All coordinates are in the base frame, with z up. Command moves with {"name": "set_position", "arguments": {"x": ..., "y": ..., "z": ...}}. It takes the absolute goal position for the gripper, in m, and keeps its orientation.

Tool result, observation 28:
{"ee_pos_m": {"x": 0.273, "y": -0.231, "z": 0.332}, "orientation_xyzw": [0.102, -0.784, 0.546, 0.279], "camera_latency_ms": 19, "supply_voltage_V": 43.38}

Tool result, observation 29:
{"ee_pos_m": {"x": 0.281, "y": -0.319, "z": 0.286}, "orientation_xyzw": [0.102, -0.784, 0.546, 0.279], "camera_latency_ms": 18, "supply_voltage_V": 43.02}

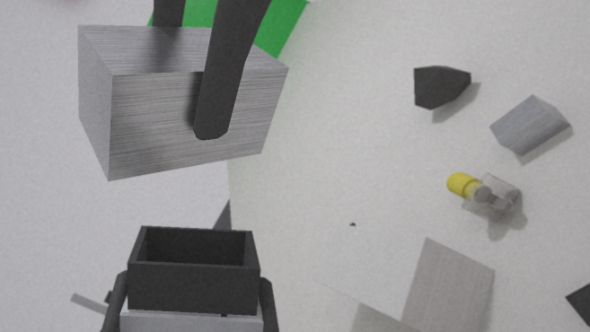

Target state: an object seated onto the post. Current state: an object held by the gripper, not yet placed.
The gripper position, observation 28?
{"x": 0.273, "y": -0.231, "z": 0.332}
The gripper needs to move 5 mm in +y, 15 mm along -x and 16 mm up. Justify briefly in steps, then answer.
Now at {"x": 0.281, "y": -0.319, "z": 0.286}
Move by {"x": -0.015, "y": 0.005, "z": 0.016}
x: 0.281 - 0.015 = 0.266
y: -0.319 + 0.005 = -0.314
z: 0.286 + 0.016 = 0.302
Answer: {"name": "set_position", "arguments": {"x": 0.266, "y": -0.314, "z": 0.302}}
